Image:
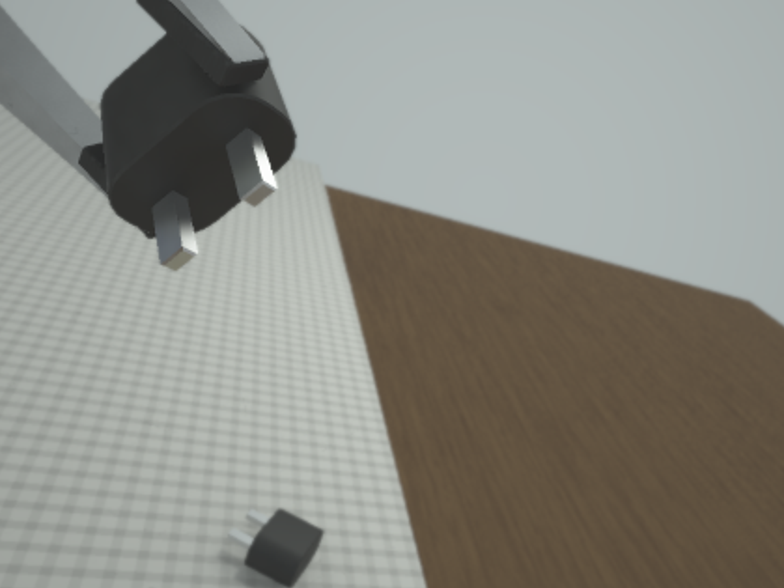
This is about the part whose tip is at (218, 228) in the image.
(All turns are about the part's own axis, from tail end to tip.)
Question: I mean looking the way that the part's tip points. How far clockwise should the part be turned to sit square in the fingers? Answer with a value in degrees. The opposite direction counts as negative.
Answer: 25
